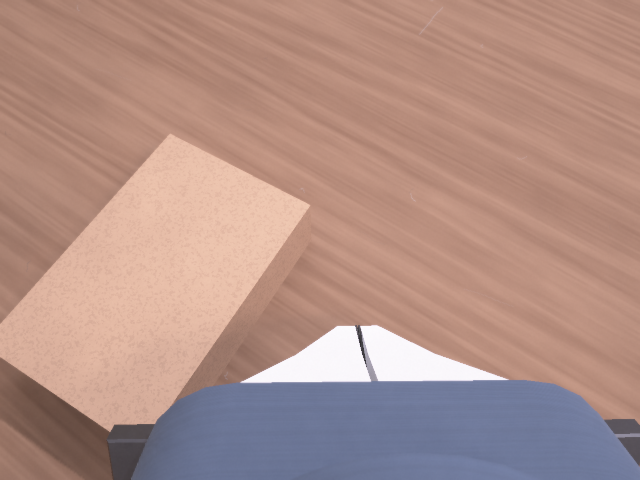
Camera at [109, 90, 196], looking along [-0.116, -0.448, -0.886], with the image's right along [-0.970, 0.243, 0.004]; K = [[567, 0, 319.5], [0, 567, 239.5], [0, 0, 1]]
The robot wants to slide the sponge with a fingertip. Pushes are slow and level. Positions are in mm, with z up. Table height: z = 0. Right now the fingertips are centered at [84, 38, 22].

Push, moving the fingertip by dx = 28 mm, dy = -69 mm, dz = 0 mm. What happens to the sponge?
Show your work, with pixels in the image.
The push goes from [357, 334] to [233, 177].
In the image, it goes mostly up.
The center of mass is at [166, 286]. Projected to the push's height, it's at [160, 276].
The push's line passes right of the center of mass.
Pushing up, right of the center of mass, turns it counterclockwise.
Answer: It slides, and turns counterclockwise by about 35° (seen from above).
